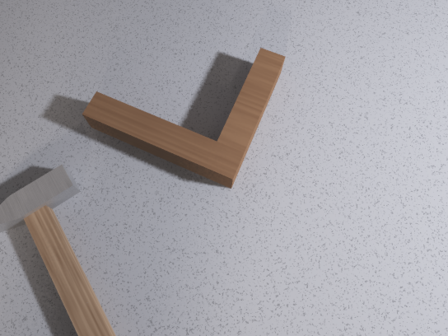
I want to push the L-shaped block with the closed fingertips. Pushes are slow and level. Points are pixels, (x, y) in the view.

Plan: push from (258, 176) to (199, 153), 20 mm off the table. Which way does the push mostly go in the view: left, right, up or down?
left

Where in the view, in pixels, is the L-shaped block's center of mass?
(200, 124)

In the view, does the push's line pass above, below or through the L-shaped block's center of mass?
Below it

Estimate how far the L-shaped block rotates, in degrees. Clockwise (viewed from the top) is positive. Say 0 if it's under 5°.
23
